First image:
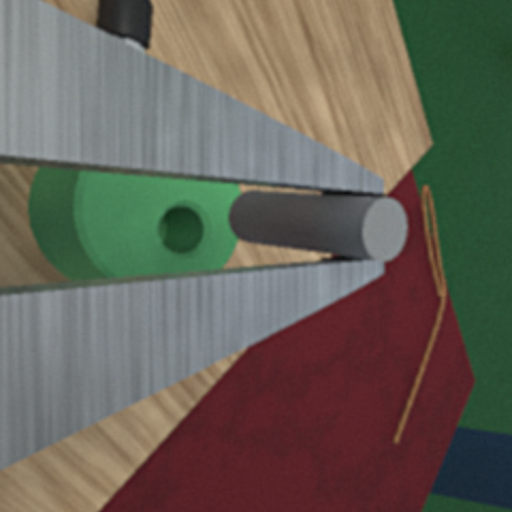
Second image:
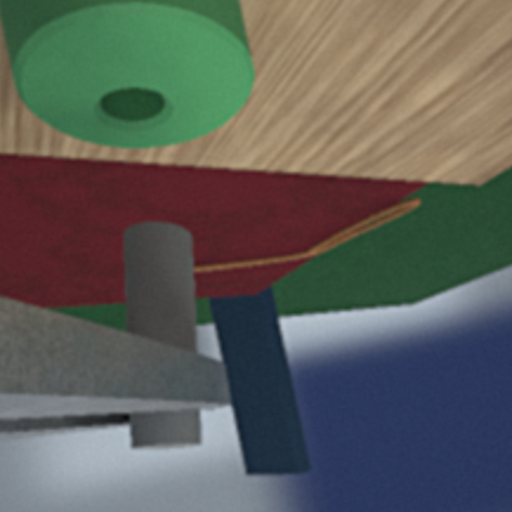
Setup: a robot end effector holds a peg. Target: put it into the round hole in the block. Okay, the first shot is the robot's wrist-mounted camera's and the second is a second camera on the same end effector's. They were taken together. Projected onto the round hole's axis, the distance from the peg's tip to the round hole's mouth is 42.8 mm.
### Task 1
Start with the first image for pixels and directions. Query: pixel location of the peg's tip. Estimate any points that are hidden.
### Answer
(254, 216)

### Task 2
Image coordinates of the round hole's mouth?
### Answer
(185, 229)

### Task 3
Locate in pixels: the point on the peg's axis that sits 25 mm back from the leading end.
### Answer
(302, 221)

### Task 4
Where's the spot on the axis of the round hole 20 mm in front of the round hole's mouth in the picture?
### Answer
(224, 230)

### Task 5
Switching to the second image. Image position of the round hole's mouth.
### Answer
(134, 110)

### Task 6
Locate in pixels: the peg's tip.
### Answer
(158, 236)

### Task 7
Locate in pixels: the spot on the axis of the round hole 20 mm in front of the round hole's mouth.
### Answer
(148, 174)

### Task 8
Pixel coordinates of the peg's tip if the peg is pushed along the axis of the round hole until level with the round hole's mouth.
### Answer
(127, 92)

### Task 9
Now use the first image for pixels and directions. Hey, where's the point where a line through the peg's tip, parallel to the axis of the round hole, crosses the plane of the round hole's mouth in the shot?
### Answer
(166, 217)

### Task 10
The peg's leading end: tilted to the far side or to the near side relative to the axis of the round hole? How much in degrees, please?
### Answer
9.3° to the far side

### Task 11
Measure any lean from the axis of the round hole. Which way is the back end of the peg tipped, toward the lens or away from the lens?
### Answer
Toward the lens

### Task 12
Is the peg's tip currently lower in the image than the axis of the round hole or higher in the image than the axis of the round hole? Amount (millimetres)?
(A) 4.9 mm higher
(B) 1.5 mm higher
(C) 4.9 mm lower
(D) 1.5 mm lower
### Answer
A

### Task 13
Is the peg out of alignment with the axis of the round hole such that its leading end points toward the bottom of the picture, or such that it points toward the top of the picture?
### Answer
Up

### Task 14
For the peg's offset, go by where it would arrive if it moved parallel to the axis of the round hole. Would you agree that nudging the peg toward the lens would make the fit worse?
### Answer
Yes

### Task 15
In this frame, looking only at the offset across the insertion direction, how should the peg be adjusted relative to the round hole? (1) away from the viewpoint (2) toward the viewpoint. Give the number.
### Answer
1

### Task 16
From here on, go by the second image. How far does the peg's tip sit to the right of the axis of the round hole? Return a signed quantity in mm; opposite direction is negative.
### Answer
-0.9
